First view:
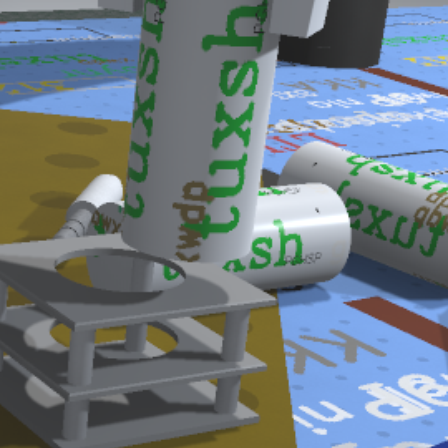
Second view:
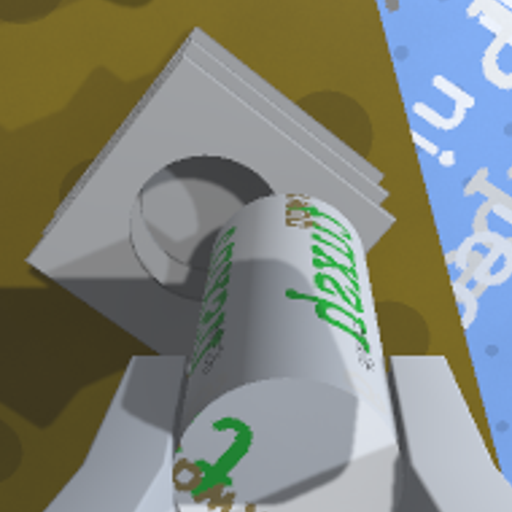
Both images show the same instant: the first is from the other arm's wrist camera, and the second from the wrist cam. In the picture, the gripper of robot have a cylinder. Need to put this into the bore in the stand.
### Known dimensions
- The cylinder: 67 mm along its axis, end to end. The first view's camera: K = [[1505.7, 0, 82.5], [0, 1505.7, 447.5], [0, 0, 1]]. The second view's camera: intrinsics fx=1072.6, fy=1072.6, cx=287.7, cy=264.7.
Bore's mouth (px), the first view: [120, 269]
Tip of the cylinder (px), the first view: [185, 241]
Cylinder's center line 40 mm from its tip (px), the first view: [208, 47]
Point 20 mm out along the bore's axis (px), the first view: [128, 179]
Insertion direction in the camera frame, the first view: [-0.08, 0.90, 0.43]
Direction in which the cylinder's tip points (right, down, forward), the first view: [-0.08, 0.90, 0.43]
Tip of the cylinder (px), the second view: [287, 267]
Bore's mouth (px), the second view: [207, 230]
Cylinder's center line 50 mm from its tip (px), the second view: [288, 407]
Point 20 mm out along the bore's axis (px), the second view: [199, 272]
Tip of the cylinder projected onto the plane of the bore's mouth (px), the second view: [287, 247]
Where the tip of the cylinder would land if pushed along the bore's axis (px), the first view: [180, 286]

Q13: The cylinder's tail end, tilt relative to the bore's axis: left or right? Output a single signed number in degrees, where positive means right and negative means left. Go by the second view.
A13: 0

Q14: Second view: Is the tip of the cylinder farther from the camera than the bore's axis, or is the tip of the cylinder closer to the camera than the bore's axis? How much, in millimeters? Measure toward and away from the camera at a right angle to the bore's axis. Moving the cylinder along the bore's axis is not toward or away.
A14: Farther, 1.6 mm

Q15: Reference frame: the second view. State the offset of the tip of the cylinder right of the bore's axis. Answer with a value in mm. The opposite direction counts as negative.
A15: 15.1

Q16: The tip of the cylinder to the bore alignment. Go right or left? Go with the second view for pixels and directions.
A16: Left

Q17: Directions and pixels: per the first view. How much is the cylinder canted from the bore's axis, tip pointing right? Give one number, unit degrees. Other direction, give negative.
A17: 0
